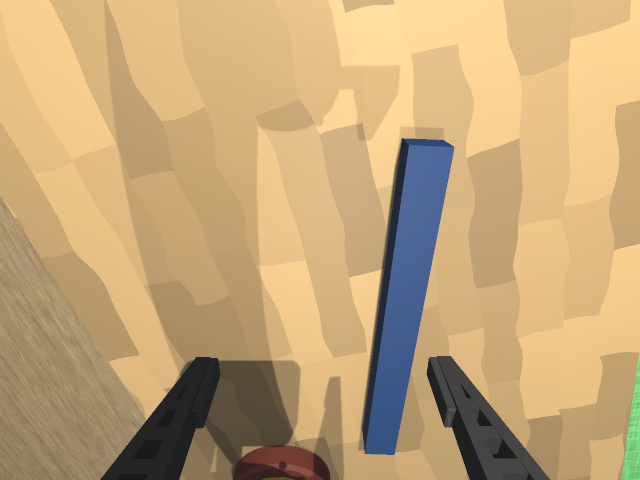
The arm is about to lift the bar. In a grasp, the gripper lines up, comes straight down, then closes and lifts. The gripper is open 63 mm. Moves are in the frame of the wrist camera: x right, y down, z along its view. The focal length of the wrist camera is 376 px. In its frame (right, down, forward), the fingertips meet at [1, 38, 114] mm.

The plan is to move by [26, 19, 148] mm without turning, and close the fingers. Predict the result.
A finger hits the bar on the way in.

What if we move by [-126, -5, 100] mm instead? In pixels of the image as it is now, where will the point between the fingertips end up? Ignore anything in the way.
[100, 297]

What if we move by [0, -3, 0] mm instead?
[323, 357]

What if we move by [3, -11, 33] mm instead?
[329, 310]

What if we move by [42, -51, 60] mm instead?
[412, 211]
